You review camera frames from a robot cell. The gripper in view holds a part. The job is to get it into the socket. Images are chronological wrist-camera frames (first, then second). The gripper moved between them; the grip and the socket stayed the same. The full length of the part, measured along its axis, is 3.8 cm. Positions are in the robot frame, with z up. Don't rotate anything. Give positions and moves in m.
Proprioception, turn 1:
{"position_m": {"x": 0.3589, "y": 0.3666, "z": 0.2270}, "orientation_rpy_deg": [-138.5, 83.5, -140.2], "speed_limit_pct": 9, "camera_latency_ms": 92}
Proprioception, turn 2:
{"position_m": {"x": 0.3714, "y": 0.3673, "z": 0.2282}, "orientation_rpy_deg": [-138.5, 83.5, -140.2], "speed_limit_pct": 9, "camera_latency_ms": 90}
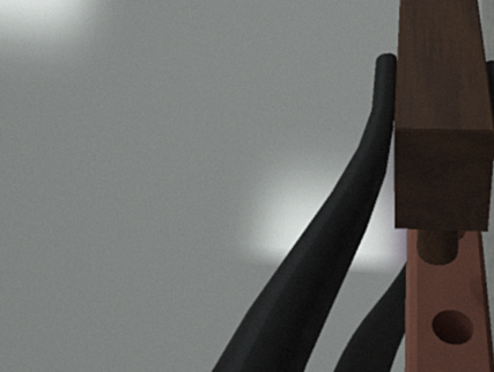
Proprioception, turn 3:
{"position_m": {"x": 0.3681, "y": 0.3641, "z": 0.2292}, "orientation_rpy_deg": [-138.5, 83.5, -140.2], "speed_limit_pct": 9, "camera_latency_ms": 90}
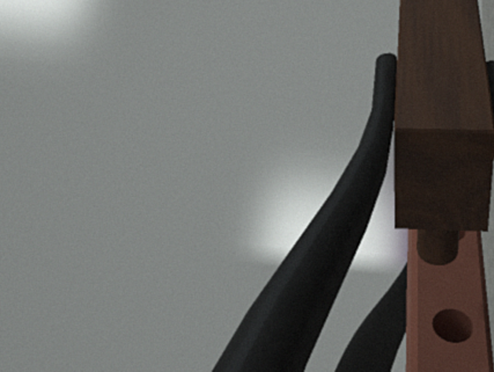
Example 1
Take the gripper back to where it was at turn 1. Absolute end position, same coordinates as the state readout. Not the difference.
{"x": 0.3589, "y": 0.3666, "z": 0.2270}
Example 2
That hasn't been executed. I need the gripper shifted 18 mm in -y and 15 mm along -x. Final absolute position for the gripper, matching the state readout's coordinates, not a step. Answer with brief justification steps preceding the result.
Now at {"x": 0.3681, "y": 0.3641, "z": 0.2292}
Move by {"x": -0.0150, "y": -0.0180, "z": 0.0000}
x: 0.3681 - 0.0150 = 0.3531
y: 0.3641 - 0.0180 = 0.3461
z: 0.2292 + 0.0000 = 0.2292
=> {"x": 0.3531, "y": 0.3461, "z": 0.2292}
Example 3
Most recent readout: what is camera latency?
90 ms
